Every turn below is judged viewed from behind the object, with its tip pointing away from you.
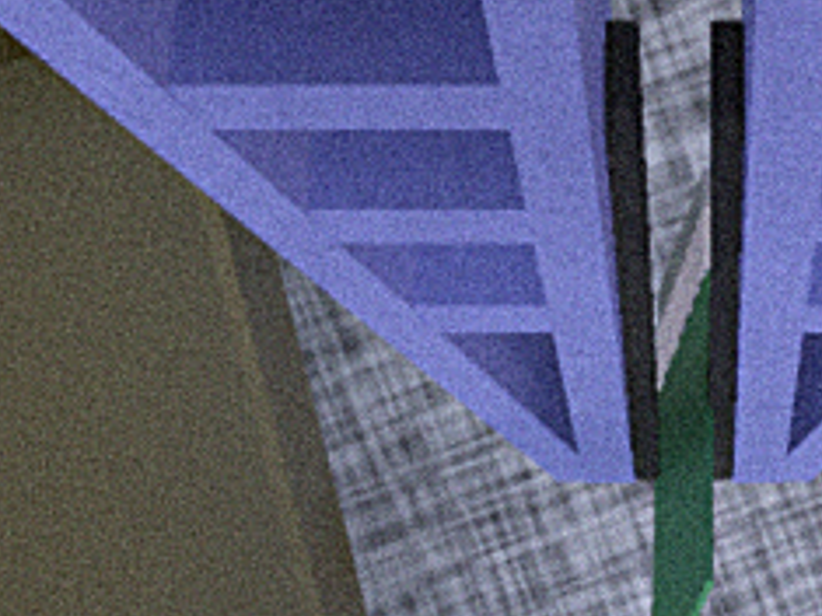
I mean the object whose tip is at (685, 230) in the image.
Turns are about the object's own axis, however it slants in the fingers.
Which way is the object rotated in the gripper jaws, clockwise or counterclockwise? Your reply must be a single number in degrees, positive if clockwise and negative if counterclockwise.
18
